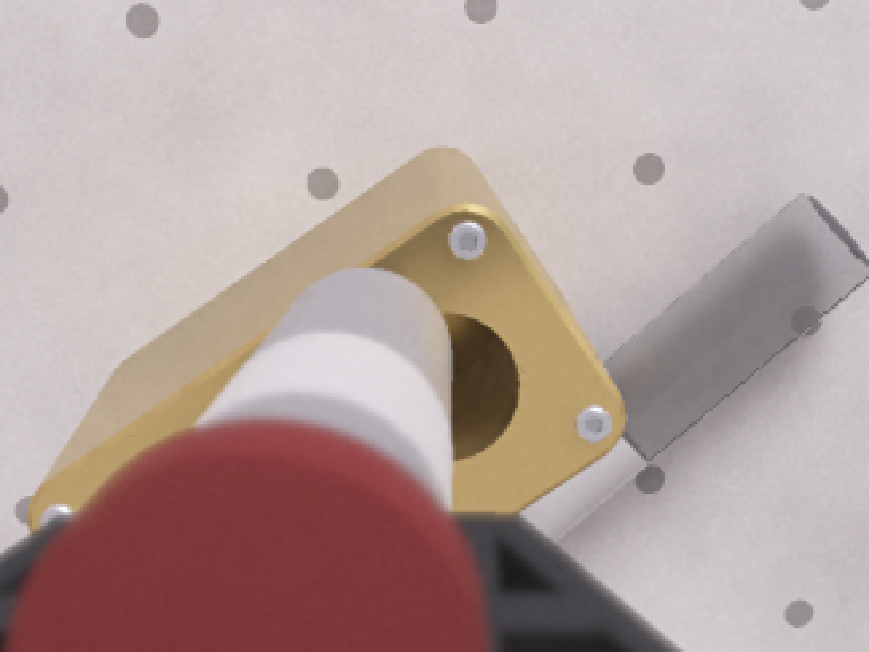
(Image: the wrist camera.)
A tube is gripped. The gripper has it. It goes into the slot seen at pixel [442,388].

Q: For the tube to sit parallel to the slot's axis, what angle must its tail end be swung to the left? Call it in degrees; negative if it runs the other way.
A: -3
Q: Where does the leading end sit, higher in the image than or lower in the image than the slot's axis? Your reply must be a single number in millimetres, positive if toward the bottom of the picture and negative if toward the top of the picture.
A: -14.9
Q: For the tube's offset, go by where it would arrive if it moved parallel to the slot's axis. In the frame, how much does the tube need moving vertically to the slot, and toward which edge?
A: 14.9 mm, toward the bottom edge
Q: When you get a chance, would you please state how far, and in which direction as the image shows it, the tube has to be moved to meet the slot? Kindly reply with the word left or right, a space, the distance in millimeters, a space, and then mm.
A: right 10.4 mm
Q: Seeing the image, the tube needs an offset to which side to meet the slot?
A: The right
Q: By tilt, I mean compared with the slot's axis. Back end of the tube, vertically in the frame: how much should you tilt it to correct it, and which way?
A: 4°, down
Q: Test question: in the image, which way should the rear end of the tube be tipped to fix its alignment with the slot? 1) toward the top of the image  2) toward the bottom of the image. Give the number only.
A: 2
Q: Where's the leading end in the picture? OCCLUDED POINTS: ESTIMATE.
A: (364, 353)
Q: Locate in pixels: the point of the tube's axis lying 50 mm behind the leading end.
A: (331, 447)
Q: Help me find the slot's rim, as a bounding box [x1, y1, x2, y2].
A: [364, 312, 519, 462]
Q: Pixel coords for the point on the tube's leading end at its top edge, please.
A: (363, 275)
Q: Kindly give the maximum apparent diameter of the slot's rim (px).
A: 155 px
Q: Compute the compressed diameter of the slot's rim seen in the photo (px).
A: 149 px
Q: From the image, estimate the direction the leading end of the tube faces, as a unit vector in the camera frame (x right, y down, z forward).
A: [0.00, -0.22, 0.98]
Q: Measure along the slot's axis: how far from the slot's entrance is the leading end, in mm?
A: Can't tell exactly from nearly end-on: probably 27 to 50 mm. A side view would help.
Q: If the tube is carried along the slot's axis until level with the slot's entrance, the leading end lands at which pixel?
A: (366, 284)
